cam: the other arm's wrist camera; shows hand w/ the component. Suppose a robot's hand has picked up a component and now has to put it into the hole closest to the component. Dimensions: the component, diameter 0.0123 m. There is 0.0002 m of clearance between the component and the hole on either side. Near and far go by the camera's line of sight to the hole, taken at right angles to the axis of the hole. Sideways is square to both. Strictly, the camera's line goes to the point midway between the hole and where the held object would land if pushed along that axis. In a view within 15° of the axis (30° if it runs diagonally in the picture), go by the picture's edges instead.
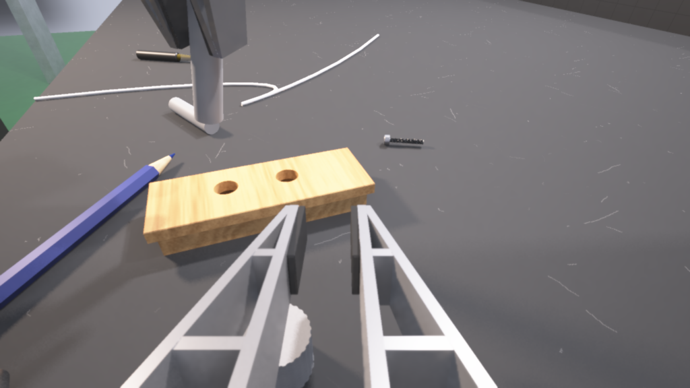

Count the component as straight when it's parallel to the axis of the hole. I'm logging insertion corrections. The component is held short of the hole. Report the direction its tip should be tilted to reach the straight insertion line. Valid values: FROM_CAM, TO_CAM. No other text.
TO_CAM
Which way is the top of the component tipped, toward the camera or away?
toward
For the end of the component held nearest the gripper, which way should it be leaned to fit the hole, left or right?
left
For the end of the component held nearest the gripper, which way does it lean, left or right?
right
